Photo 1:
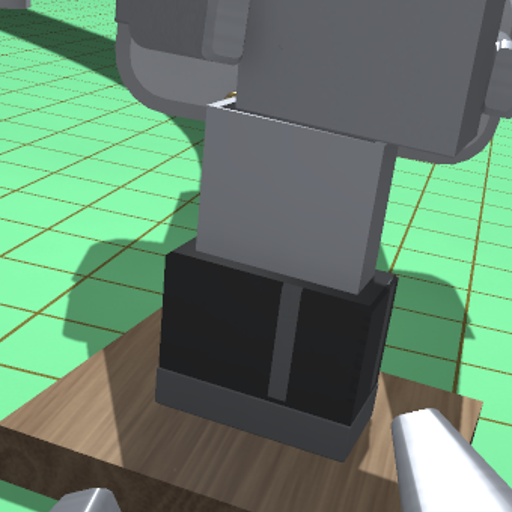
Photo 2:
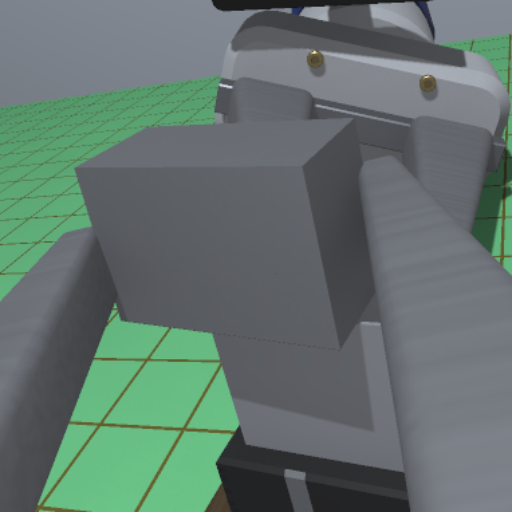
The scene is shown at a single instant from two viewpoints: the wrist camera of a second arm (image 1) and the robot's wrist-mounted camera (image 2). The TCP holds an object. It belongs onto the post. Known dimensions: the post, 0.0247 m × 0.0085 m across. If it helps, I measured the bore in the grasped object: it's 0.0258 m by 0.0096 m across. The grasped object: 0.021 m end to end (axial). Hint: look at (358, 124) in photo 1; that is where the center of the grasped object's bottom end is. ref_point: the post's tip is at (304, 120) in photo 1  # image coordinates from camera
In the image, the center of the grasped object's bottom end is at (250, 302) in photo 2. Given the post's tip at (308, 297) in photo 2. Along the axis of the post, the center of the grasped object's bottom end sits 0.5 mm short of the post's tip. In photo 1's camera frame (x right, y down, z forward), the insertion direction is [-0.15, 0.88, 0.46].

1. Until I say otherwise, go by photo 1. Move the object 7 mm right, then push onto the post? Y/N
No. That move goes the wrong way. Move the object 7 mm left. Then slide it straight on.
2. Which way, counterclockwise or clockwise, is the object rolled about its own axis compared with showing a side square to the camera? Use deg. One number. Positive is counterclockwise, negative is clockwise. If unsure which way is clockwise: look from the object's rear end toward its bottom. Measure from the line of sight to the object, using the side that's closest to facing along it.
-17
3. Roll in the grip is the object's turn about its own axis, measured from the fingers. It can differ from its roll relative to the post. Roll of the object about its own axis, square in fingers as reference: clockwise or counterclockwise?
Clockwise
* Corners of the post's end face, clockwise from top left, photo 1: (207, 105), (233, 96), (400, 134), (384, 146)
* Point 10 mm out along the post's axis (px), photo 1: (315, 41)
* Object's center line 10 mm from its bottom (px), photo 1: (369, 46)
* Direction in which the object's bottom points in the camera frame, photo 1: [-0.13, 0.87, 0.48]
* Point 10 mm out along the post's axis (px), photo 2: (290, 224)
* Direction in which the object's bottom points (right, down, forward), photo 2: [0.19, 0.94, 0.27]
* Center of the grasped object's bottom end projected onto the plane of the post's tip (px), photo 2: (251, 305)
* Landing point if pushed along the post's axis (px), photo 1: (357, 128)
